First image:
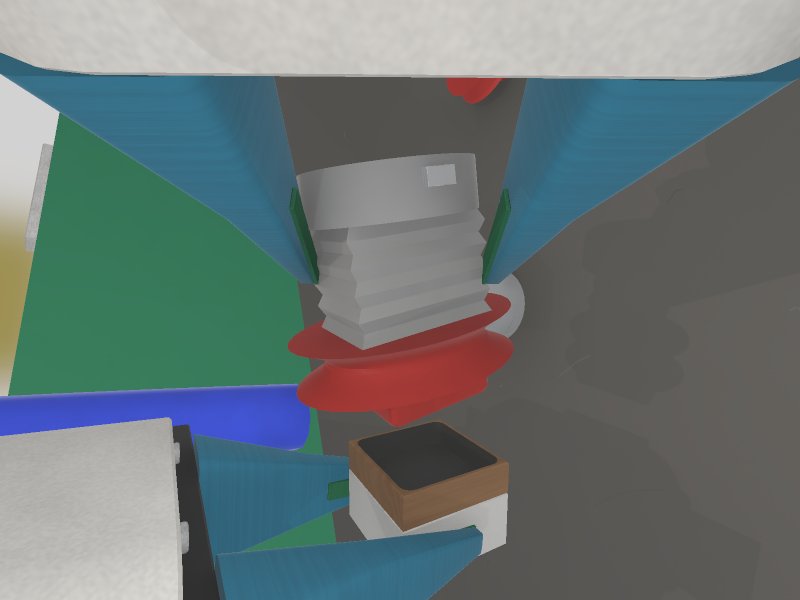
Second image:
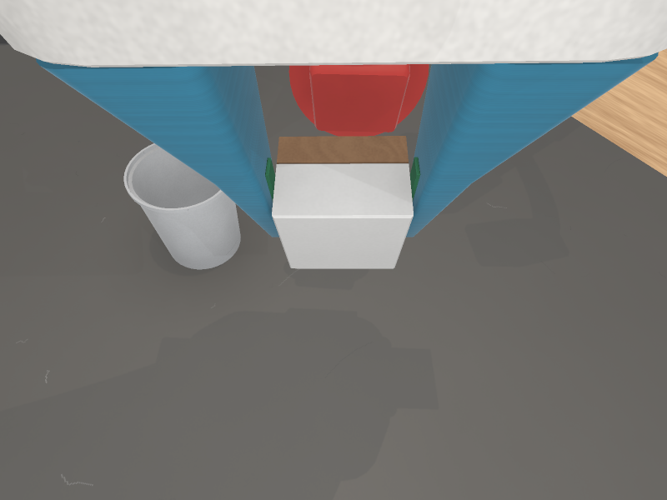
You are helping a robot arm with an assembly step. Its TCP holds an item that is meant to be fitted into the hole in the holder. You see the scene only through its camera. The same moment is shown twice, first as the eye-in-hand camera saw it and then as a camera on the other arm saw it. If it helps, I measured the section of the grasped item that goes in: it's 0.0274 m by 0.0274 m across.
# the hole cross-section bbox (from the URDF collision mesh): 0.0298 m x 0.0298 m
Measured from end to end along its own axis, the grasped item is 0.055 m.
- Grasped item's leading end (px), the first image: (414, 389)
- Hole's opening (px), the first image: (424, 450)
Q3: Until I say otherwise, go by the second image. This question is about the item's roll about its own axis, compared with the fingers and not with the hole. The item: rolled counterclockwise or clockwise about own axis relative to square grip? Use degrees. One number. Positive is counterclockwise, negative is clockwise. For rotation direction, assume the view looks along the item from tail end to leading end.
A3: 30.5
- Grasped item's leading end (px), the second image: (357, 106)
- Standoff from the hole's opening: 20 mm
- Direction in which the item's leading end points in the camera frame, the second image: [-0.03, 0.96, -0.27]
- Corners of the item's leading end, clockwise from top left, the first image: (347, 389), (427, 361), (487, 389), (395, 428)
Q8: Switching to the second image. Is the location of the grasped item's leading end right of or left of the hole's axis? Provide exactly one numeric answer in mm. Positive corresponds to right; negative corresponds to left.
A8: 5
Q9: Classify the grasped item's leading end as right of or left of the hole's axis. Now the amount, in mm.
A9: 5 mm right
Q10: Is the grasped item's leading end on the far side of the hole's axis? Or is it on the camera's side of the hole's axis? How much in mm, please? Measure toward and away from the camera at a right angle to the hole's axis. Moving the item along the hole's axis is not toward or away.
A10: 6 mm to the camera's side
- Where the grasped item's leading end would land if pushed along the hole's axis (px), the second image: (358, 159)
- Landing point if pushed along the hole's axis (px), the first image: (413, 463)
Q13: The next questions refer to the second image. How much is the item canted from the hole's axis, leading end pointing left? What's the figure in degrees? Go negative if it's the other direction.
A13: 1.7
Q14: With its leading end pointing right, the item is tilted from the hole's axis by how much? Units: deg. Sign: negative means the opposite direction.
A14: -1.7
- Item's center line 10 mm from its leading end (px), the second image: (357, 78)
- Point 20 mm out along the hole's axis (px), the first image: (425, 381)
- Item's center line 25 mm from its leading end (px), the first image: (402, 295)
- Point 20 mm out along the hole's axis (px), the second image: (342, 122)
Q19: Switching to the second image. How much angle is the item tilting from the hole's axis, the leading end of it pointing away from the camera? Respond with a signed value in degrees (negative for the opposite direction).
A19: 9.2
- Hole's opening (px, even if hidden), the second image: (342, 173)
